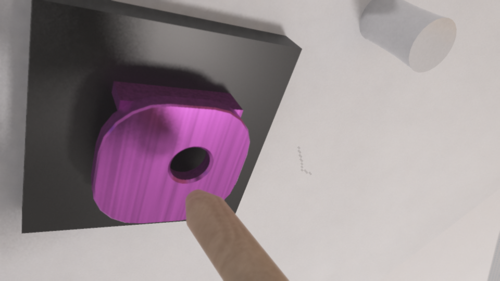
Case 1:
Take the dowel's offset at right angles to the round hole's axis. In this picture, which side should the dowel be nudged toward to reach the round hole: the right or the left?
It should be nudged toward the right.
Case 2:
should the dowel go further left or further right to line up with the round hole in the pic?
further right
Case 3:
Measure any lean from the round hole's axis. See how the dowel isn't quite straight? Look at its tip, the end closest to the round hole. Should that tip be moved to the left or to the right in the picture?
Right
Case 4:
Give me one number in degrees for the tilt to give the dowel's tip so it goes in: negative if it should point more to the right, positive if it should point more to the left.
-8°
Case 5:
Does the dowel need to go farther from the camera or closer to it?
Farther from the camera, by 3 mm.
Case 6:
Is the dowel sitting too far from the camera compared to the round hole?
No
